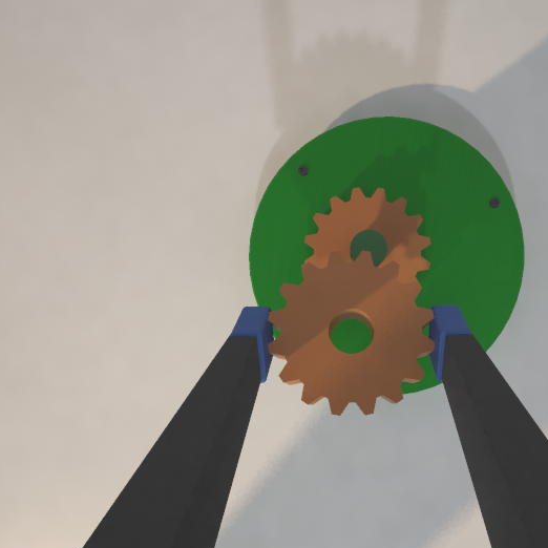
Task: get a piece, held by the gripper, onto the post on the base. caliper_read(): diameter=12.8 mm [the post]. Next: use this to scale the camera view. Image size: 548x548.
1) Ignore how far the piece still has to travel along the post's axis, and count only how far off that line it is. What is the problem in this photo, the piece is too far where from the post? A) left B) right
A
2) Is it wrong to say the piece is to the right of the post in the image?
Yes
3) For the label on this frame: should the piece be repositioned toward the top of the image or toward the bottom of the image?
Top
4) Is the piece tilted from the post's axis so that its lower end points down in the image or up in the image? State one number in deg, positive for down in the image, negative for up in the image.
+15
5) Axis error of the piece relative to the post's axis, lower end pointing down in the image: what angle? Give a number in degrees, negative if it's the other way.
+15
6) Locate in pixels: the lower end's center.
[351, 339]
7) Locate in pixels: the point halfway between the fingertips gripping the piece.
[351, 328]
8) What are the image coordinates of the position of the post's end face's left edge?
[349, 249]
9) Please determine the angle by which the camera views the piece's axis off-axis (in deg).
8°
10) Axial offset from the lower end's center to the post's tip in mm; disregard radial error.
Hard to tell when looking along the axis: roughly 4 to 22 mm. A look from the side would help.
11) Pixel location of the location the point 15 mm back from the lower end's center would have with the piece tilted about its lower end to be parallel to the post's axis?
[350, 345]
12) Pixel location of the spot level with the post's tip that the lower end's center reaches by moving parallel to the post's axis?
[351, 335]
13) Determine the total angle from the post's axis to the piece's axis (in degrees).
15°
